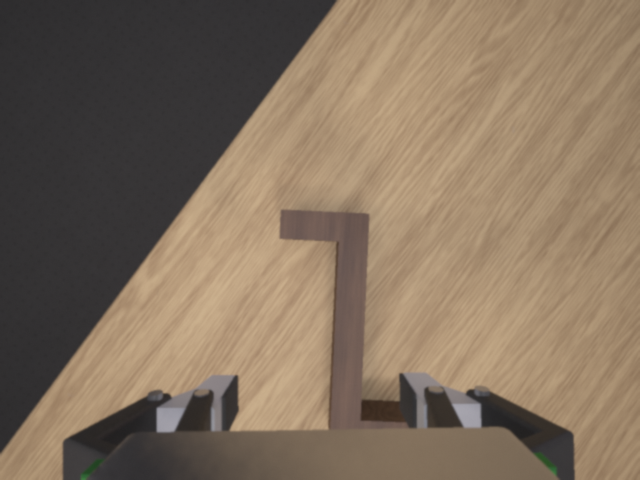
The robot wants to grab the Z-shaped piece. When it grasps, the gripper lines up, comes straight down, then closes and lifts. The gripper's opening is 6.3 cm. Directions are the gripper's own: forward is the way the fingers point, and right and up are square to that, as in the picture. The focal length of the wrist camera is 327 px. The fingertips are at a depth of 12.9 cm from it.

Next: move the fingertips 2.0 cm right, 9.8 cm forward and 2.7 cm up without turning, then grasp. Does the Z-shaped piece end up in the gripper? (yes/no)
yes

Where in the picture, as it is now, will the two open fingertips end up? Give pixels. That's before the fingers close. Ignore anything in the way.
(301, 289) and (391, 288)

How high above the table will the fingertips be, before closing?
2.4 cm

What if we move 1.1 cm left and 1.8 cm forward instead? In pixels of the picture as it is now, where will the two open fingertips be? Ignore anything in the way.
(222, 375) and (363, 373)

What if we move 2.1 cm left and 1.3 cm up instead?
(185, 360) and (345, 358)

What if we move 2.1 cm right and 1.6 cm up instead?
(292, 350) and (452, 348)

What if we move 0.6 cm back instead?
(234, 400) and (403, 398)
